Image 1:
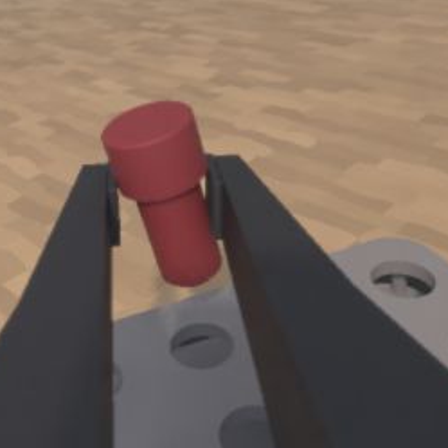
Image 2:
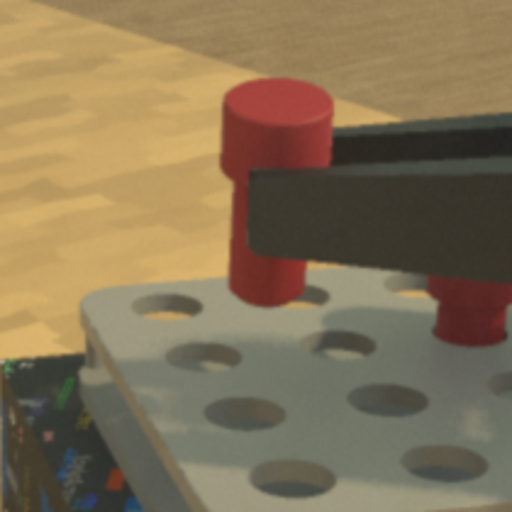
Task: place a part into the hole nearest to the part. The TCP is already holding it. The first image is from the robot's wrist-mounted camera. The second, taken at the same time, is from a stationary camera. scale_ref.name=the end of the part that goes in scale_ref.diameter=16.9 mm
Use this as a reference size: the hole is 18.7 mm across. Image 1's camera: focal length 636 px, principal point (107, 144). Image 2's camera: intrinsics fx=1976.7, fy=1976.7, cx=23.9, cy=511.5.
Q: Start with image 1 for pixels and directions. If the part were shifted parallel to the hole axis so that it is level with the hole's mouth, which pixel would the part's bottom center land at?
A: (202, 353)

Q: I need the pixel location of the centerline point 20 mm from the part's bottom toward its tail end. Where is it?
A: (173, 210)

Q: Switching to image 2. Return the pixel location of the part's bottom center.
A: (265, 293)

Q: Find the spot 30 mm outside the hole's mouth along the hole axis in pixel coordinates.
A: (250, 288)

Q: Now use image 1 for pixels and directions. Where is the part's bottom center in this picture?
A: (192, 271)

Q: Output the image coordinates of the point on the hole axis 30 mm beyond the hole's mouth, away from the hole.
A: (192, 260)

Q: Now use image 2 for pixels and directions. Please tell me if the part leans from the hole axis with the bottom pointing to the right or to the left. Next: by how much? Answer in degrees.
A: 1° left

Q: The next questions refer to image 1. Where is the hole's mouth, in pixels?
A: (201, 344)

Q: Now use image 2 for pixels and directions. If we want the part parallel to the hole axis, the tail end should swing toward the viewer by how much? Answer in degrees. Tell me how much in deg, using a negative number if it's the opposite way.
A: -9

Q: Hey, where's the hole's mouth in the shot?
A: (244, 413)

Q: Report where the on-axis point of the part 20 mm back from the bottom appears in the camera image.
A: (271, 211)

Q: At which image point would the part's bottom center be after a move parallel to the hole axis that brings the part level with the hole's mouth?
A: (260, 414)

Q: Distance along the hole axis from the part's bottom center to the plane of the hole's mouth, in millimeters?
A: 29.2 mm

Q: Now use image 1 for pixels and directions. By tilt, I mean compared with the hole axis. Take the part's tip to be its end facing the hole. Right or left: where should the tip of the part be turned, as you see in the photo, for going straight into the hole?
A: left

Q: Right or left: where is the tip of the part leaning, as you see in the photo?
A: right
